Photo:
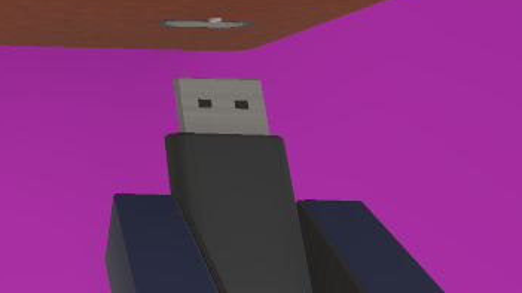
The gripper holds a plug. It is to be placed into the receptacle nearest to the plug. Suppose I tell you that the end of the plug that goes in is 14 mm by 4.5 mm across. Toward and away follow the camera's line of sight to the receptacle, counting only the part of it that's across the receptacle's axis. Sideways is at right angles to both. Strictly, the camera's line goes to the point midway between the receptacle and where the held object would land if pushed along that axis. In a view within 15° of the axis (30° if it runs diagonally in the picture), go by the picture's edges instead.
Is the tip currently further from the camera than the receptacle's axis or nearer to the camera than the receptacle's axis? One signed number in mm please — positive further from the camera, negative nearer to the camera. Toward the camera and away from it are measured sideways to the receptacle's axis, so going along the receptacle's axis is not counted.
-1
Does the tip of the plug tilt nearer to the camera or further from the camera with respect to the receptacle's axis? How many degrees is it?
0 degrees
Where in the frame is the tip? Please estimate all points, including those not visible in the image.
(213, 79)
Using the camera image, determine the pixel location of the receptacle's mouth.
(203, 24)
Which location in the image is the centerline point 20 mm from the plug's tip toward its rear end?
(233, 208)
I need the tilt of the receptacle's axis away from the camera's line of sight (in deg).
79 degrees
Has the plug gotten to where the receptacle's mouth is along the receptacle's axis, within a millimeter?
no
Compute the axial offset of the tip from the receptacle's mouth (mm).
10 mm
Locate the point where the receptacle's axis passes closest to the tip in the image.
(212, 79)
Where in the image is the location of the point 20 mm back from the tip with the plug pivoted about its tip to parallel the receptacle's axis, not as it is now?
(233, 208)
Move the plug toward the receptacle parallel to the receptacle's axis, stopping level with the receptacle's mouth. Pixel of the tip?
(205, 23)
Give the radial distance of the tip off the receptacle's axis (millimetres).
1 mm
